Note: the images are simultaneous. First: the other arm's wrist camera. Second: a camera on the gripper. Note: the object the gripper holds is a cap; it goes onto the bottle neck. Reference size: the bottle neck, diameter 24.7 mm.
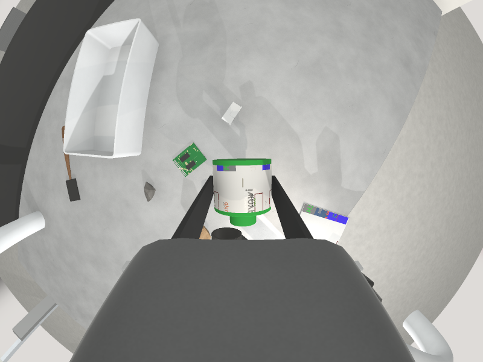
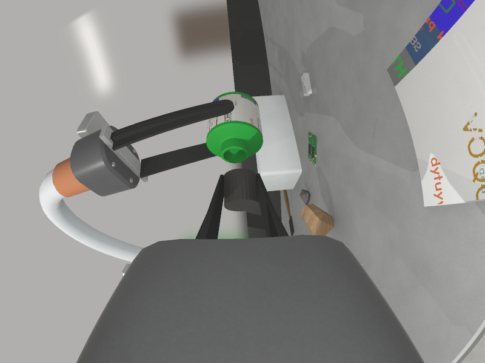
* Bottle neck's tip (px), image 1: (243, 222)
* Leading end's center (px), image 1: (226, 233)
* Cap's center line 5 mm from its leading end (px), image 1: (226, 237)
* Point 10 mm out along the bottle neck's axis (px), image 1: (243, 231)
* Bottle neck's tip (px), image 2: (234, 155)
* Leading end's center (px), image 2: (239, 176)
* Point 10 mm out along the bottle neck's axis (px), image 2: (234, 165)
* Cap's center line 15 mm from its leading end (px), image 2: (240, 191)
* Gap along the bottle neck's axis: 12.2 mm
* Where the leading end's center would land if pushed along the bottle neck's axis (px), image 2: (239, 165)
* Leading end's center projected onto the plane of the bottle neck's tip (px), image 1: (226, 221)
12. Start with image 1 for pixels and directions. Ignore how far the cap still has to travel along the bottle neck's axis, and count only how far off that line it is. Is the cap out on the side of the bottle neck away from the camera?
Yes
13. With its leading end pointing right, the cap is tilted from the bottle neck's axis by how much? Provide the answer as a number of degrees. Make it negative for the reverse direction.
+1.4
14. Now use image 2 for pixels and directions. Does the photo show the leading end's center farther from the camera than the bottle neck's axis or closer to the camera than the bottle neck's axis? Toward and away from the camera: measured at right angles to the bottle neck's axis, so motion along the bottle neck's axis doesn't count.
Farther
